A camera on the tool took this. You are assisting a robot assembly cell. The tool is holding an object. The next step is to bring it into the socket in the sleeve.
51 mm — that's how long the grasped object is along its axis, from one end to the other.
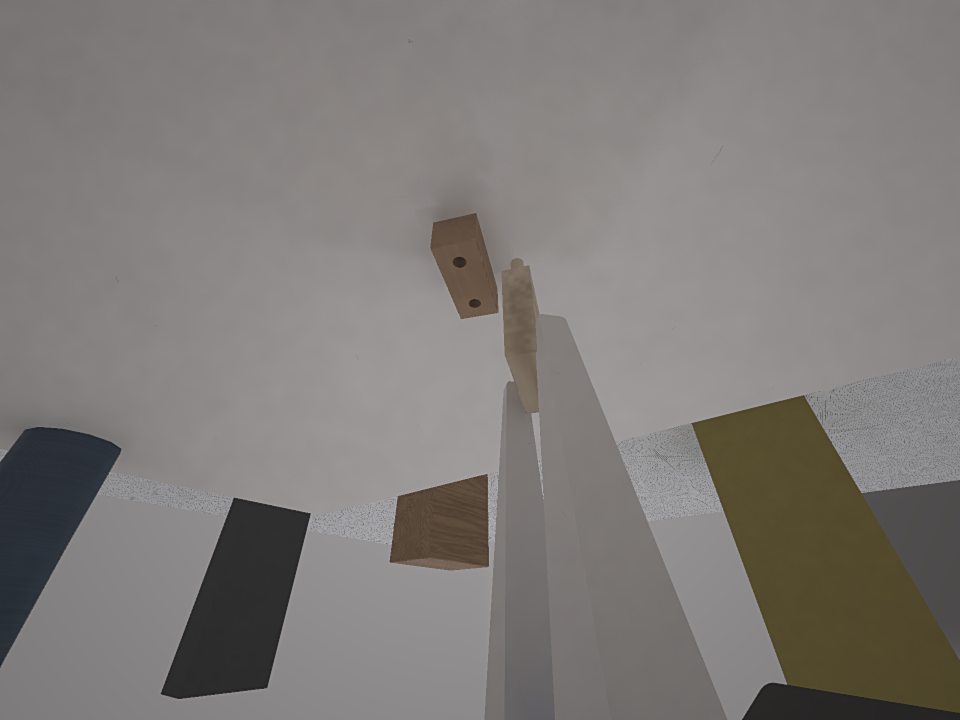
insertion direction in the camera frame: [0.00, -0.82, 0.58]
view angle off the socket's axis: 43°
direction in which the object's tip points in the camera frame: [0.01, -0.79, 0.61]
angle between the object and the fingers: 2°
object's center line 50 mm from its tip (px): [531, 382]
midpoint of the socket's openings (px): [467, 284]
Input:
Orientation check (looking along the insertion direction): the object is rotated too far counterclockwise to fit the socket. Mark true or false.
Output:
True
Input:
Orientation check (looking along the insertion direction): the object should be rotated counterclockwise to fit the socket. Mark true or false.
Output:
False
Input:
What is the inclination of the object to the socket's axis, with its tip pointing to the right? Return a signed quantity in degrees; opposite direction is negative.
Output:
+1
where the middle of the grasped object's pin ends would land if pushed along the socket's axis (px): [522, 282]
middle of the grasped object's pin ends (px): [522, 285]
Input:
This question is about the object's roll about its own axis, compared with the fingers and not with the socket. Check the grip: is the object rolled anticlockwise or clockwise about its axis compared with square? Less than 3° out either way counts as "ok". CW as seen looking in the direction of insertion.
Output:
anticlockwise
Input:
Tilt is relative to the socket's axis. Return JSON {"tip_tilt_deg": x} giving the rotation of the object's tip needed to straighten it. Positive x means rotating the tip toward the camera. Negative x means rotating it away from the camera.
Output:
{"tip_tilt_deg": 2}
